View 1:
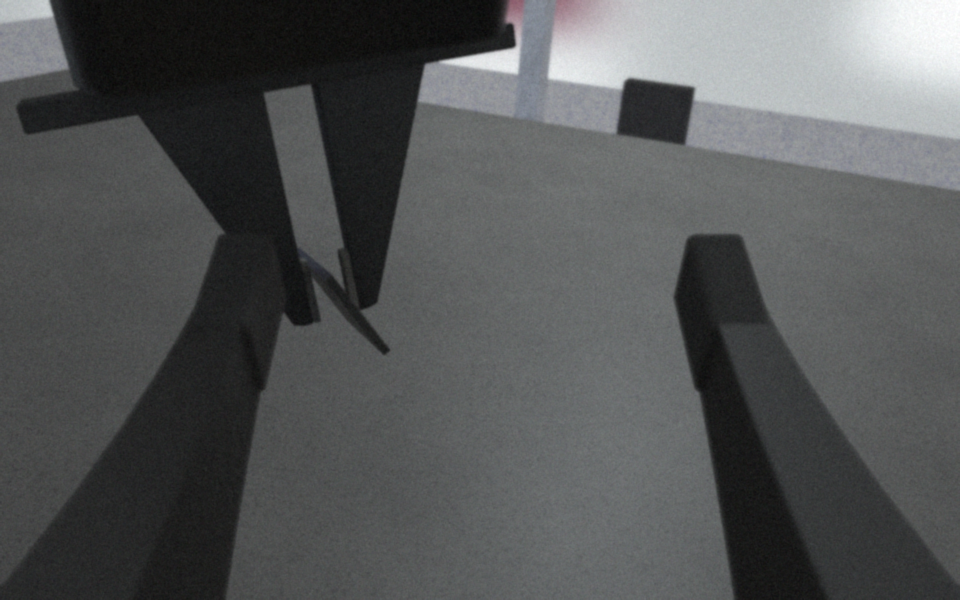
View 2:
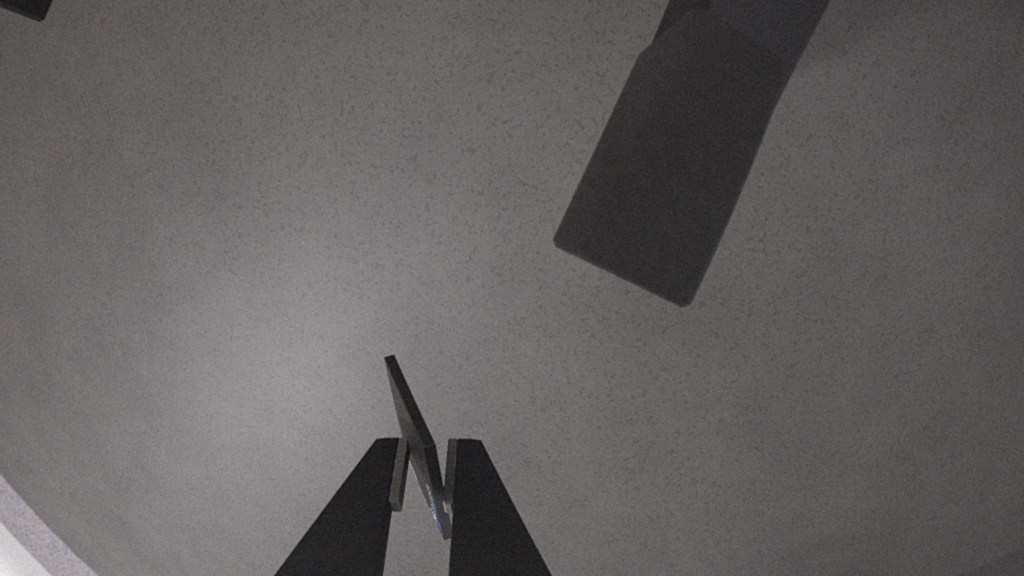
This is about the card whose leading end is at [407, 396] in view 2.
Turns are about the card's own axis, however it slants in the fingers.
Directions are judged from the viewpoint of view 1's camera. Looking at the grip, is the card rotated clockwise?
no

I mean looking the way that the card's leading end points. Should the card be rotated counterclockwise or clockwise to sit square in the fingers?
counterclockwise

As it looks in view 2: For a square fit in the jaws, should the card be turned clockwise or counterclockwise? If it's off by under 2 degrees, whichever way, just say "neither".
clockwise
